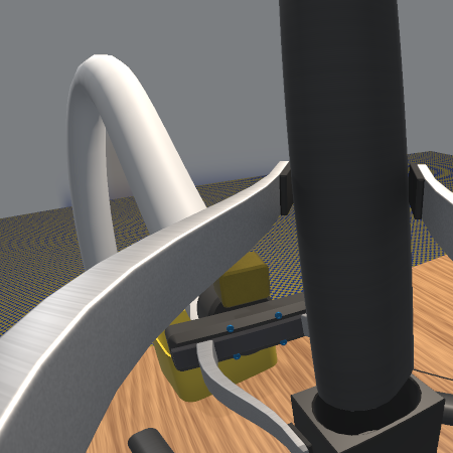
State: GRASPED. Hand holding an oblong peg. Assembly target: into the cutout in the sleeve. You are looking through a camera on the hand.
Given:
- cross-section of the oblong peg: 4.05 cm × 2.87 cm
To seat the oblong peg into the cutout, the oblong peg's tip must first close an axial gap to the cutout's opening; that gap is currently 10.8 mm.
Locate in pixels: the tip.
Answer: (366, 377)

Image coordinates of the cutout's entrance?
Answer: (367, 398)

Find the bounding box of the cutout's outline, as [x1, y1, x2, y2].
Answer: [313, 368, 419, 433]

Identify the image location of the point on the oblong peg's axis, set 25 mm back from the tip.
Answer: (362, 318)

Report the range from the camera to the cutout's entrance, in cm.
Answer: 16.0 cm

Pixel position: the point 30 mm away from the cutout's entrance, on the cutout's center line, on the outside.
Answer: (367, 335)

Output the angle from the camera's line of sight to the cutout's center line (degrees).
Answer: 46

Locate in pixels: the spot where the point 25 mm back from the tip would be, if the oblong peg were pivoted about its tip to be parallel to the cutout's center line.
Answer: (367, 321)

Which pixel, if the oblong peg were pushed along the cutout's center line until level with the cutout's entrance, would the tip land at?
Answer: (366, 398)

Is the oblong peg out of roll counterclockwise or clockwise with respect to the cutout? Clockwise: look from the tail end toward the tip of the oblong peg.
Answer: Counterclockwise

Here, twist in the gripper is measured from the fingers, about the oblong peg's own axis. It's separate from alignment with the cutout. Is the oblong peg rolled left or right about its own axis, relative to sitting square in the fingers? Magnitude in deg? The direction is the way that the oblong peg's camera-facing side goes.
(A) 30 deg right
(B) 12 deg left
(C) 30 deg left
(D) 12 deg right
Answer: C

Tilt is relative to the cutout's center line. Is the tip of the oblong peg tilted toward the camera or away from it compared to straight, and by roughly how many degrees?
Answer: Toward the camera, 4°

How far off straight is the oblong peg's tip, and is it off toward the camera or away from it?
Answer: 4°, toward the camera

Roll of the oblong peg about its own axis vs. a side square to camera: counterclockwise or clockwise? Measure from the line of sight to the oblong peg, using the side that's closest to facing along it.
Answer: Clockwise

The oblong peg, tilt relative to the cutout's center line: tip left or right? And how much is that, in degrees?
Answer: 4 deg right

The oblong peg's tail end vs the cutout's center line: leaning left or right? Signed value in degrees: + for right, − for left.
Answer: -4
